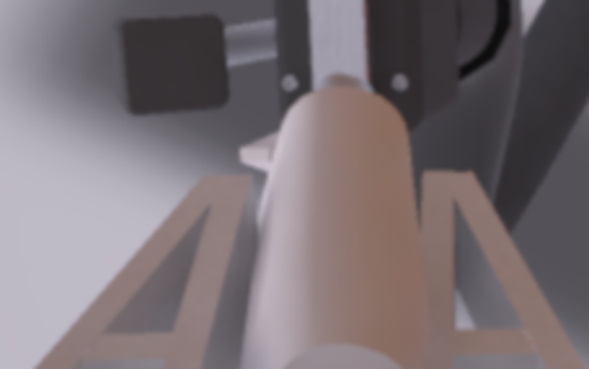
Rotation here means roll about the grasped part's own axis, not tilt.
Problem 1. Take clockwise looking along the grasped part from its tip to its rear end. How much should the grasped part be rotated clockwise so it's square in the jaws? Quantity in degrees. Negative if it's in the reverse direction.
18
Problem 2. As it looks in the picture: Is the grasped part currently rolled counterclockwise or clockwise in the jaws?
Clockwise
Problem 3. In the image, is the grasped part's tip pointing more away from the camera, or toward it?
Away
